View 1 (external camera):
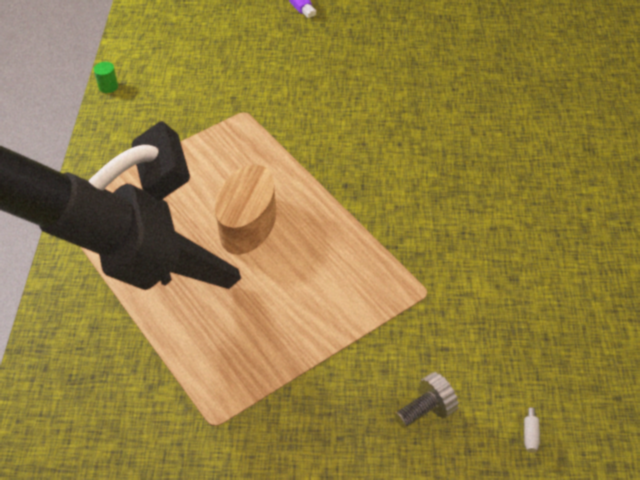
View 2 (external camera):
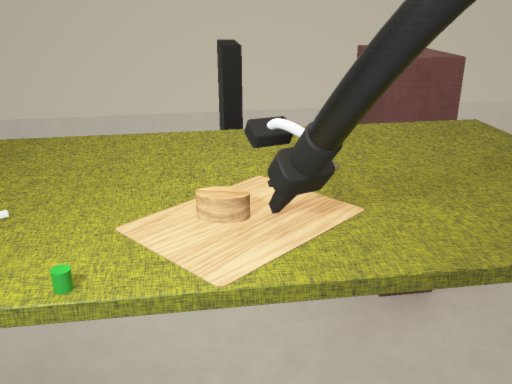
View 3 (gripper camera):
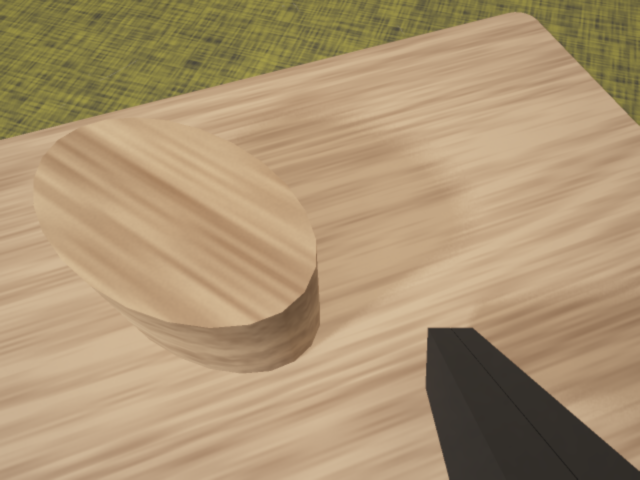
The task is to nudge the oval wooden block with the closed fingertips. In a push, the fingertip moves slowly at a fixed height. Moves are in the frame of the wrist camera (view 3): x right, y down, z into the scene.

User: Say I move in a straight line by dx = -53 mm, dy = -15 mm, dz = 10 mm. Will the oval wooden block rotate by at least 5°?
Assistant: No
